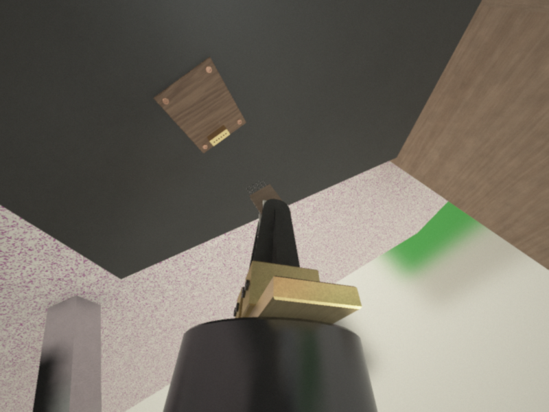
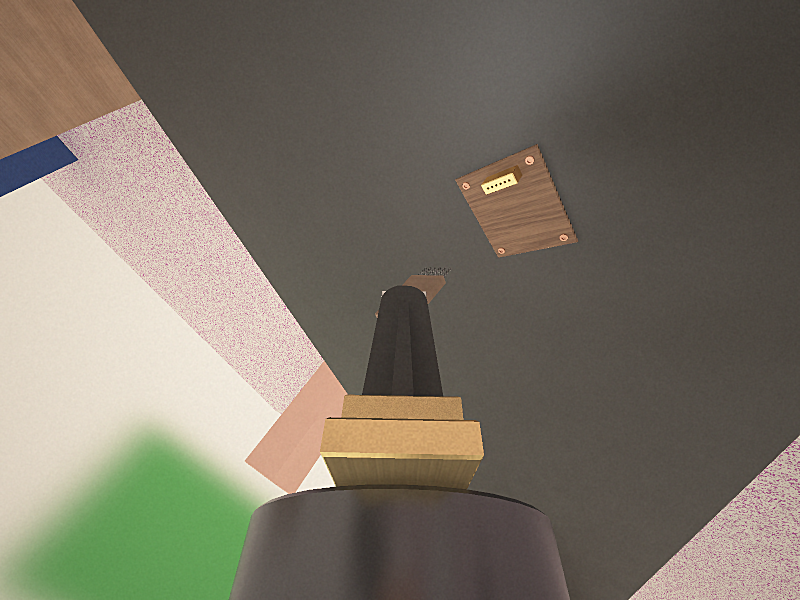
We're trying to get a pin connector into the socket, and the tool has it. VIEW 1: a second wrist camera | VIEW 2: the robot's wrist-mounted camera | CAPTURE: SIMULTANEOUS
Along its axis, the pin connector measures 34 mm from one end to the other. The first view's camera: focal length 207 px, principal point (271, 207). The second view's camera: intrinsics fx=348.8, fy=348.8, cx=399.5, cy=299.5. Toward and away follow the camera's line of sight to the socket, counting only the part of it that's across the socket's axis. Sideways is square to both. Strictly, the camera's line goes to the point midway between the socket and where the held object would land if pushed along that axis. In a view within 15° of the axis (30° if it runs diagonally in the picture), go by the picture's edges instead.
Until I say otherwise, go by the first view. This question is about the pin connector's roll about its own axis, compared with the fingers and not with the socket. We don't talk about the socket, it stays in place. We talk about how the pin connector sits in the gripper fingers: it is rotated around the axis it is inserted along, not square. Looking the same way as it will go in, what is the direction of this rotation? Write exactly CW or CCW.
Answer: CCW
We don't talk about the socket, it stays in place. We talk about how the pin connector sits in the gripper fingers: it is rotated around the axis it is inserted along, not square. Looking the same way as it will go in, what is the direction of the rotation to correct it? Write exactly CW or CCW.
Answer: CW
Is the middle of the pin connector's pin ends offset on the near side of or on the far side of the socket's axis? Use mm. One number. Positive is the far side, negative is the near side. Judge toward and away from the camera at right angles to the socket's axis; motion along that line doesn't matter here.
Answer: -0.1
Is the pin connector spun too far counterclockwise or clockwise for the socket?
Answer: Clockwise
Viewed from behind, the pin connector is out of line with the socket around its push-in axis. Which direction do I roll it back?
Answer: Counterclockwise
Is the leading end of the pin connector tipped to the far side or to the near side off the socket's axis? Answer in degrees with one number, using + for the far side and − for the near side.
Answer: -6
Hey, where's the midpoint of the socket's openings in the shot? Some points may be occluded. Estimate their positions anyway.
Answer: (220, 137)
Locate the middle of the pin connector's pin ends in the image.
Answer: (254, 183)
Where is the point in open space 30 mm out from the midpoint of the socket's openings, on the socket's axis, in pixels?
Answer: (232, 155)
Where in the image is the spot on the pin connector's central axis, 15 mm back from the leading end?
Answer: (265, 198)
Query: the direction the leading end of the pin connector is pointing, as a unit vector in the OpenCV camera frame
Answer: [-0.51, -0.72, 0.48]
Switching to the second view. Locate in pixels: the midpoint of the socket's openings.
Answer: (498, 184)
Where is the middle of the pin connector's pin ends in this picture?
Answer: (437, 268)
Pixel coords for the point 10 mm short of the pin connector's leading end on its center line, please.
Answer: (425, 281)
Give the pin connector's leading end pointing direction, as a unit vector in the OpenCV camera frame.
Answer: [0.56, -0.61, 0.57]
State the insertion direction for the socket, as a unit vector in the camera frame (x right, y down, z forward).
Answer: [0.50, -0.68, 0.53]
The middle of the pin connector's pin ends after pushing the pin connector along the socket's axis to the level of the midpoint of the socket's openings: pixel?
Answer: (495, 185)
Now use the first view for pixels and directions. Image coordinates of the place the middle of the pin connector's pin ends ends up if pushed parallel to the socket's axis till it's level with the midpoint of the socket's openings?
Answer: (221, 136)
